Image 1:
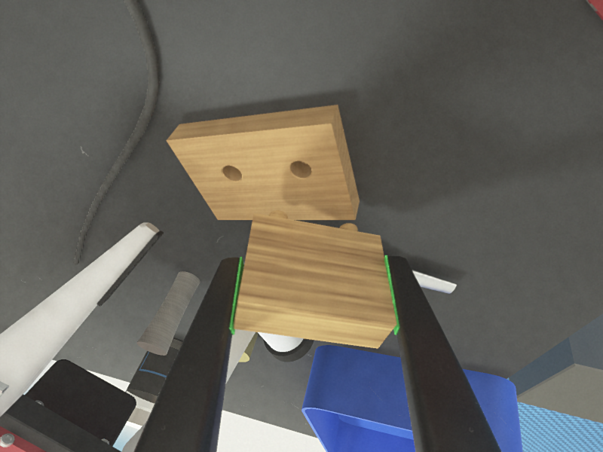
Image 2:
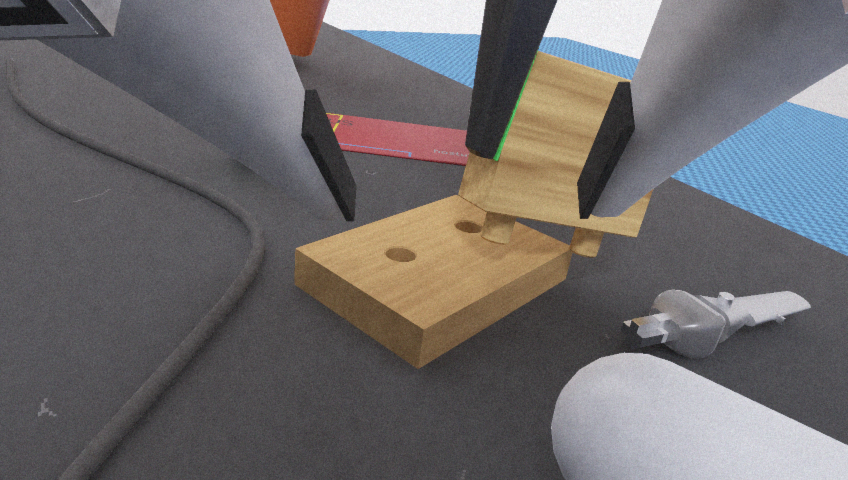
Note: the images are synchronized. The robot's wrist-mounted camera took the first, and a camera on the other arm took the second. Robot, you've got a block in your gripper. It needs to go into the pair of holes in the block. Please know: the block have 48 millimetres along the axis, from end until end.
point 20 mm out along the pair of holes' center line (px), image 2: [446, 173]

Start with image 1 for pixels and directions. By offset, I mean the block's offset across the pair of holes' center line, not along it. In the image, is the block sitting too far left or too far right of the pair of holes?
Right

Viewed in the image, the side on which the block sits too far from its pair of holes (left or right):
Right

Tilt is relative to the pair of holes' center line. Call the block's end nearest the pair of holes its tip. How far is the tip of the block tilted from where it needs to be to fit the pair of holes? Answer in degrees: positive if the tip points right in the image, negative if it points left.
-11°

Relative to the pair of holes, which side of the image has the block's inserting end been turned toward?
Left
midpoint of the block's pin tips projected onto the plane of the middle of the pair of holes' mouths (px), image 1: [315, 215]
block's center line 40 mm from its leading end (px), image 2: [584, 102]
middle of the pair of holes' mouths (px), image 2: [436, 239]
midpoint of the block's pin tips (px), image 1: [313, 222]

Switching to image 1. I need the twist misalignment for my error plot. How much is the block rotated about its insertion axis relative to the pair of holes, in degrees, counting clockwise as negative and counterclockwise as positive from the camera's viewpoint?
-28°

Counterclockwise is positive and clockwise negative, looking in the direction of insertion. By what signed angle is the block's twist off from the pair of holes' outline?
-28°
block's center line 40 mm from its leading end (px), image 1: [313, 306]

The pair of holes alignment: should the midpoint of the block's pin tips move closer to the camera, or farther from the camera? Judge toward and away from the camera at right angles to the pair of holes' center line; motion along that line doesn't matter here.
closer

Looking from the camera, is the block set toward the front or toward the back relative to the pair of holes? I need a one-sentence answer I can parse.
It is set toward the back.
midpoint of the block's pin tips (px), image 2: [539, 247]
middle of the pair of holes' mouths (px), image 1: [264, 172]
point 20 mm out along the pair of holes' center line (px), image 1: [246, 210]

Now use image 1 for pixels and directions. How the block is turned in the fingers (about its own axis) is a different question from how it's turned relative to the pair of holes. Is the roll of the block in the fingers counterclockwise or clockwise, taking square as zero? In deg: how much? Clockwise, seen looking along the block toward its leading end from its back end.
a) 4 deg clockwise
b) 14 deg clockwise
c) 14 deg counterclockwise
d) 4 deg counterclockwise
b

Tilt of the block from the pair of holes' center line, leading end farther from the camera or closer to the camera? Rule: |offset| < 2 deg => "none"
farther
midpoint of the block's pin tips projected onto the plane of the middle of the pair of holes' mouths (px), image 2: [536, 259]
